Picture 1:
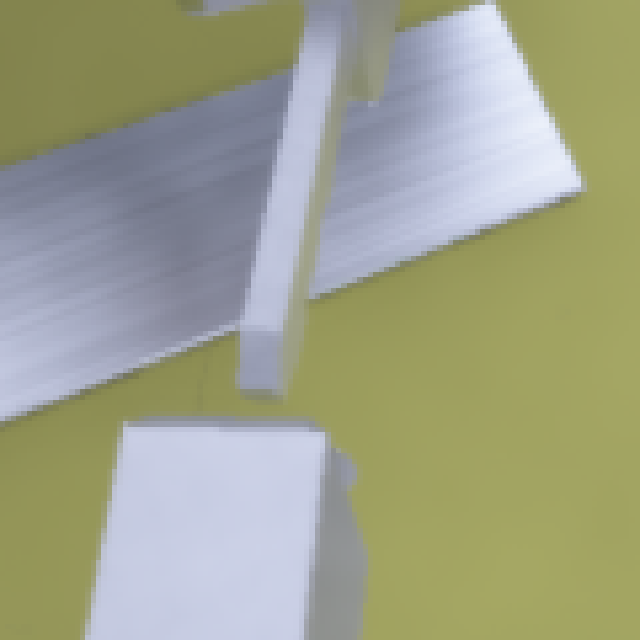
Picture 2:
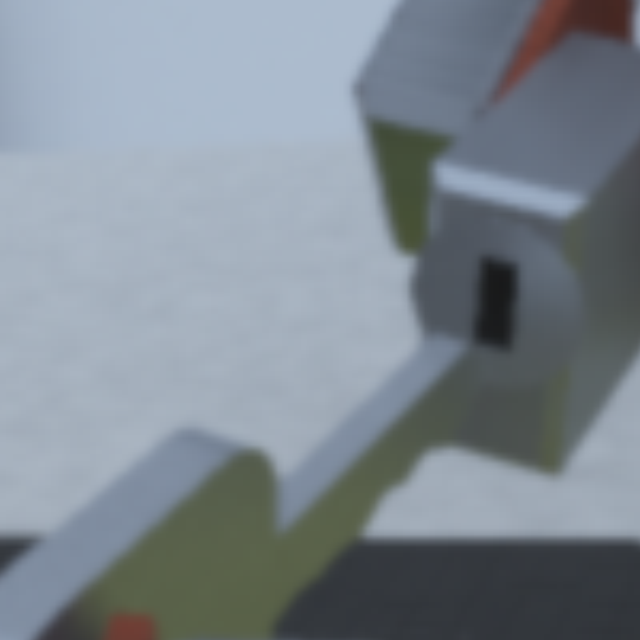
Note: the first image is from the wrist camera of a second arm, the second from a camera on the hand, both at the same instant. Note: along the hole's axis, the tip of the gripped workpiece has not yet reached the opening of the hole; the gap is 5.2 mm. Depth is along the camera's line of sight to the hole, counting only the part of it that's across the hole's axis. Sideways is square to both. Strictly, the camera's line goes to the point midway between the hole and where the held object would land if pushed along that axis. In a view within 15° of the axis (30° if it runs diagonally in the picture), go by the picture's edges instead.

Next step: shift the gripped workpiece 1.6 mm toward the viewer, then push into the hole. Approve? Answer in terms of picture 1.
No. Tilt the gripped workpiece's tail end 3° to the left, pivoting on its tip. Then make that move, and guide it straight in.
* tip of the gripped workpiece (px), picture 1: [260, 396]
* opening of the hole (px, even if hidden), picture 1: [250, 467]
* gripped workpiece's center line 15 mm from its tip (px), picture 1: [303, 185]
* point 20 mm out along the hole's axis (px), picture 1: [290, 175]
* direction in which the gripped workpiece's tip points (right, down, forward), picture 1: [-0.08, 0.88, -0.47]
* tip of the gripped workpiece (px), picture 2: [469, 362]
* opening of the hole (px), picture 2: [496, 303]
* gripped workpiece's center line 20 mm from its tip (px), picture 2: [313, 521]
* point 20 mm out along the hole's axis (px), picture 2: [369, 454]
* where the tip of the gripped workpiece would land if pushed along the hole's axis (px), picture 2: [499, 326]
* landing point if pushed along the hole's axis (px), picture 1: [249, 476]
